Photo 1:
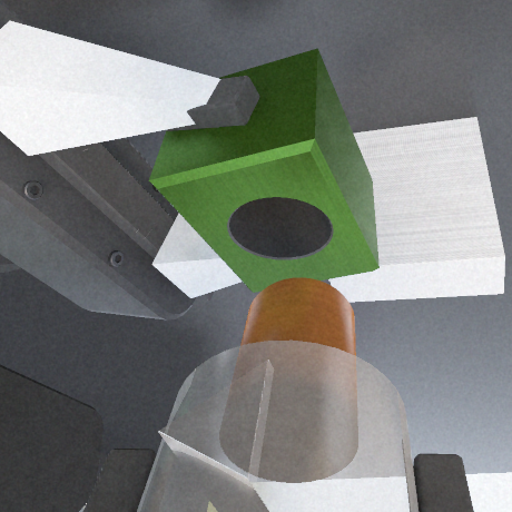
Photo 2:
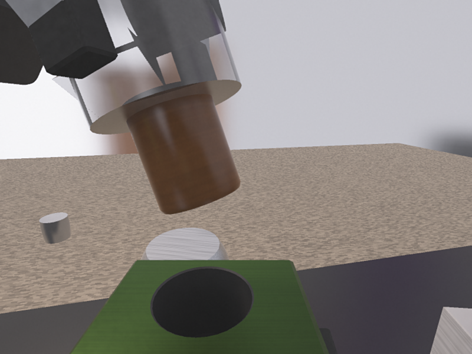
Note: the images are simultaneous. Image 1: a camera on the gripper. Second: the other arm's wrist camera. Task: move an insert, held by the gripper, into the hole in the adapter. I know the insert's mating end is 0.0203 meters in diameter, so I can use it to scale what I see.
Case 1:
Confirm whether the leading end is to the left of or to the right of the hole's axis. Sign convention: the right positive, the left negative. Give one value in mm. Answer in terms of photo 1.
5.6

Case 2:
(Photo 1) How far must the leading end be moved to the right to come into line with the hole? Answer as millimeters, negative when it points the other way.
-5.6

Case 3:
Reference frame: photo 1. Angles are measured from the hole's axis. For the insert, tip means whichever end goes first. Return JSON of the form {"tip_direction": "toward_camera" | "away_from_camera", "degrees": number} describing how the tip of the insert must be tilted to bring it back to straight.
{"tip_direction": "toward_camera", "degrees": 19}

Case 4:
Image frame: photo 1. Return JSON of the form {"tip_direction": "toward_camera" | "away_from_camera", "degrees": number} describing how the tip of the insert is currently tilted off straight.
{"tip_direction": "away_from_camera", "degrees": 19}

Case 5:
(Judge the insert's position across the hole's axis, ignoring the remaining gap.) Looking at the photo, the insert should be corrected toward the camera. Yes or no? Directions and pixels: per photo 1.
No
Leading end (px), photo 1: (302, 316)
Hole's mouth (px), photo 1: (280, 231)
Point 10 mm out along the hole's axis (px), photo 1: (277, 269)
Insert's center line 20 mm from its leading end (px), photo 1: (292, 411)
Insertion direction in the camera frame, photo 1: [-0.01, -0.73, 0.68]
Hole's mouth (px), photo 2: (203, 295)
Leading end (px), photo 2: (202, 197)
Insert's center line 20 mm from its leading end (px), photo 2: (173, 118)
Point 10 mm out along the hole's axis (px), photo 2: (202, 256)
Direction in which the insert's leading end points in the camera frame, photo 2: [0.32, 0.94, 0.12]
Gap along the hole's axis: 22.1 mm
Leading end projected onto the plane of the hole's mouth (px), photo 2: (204, 278)
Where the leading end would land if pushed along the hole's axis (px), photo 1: (306, 224)

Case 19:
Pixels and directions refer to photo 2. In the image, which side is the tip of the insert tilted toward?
Right

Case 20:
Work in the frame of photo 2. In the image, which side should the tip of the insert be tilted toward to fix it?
Left
